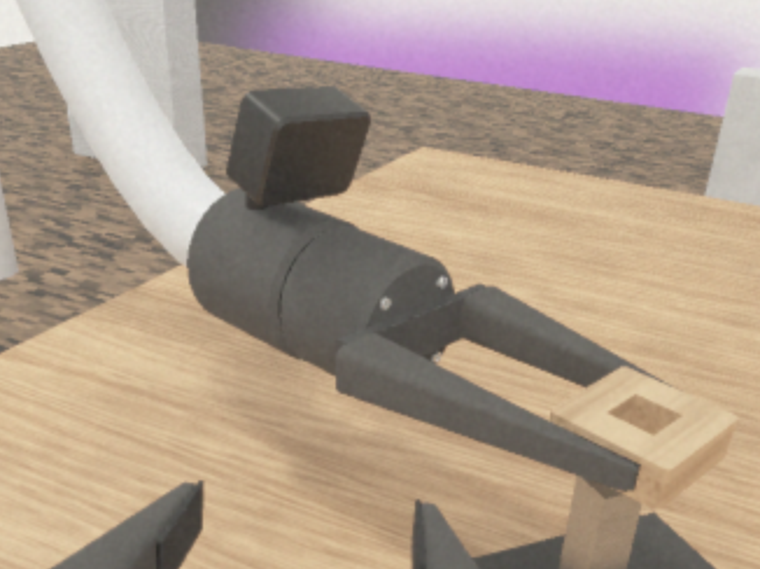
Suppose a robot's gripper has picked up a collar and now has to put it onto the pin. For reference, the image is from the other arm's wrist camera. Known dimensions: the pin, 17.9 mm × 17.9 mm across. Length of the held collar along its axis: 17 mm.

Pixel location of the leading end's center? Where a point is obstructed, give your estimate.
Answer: (634, 453)

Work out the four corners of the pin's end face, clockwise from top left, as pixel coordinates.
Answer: (576, 472), (617, 463), (645, 489), (604, 499)

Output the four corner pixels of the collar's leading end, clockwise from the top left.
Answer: (541, 450), (615, 404), (727, 456), (657, 512)

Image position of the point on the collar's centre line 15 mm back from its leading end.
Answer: (643, 418)

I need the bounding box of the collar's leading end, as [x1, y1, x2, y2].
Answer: [541, 404, 727, 512]

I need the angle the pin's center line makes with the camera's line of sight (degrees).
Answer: 57°

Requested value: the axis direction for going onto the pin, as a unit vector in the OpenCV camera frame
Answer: [-0.03, 0.82, 0.57]

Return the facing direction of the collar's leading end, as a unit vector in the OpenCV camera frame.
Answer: [-0.04, 0.80, 0.60]

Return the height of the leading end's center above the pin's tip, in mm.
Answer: 14.6 mm

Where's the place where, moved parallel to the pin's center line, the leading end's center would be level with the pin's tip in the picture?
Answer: (626, 487)

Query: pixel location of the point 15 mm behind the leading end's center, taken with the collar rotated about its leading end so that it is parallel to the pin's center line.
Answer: (642, 417)

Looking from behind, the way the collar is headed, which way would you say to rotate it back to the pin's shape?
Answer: Clockwise.

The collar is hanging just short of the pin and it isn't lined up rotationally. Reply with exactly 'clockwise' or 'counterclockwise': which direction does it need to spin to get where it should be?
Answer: clockwise

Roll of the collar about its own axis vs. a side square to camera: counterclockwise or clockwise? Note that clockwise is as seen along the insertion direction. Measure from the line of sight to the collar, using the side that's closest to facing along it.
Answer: clockwise

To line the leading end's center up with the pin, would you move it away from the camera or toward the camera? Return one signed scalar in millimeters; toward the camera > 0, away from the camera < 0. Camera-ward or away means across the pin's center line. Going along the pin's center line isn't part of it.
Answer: -2.1

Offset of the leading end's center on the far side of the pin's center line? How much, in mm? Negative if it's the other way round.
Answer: -2.1

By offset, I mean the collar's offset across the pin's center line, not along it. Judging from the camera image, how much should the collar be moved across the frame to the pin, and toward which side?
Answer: 5.9 mm toward the left

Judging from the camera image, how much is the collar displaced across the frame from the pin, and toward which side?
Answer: 5.9 mm toward the right
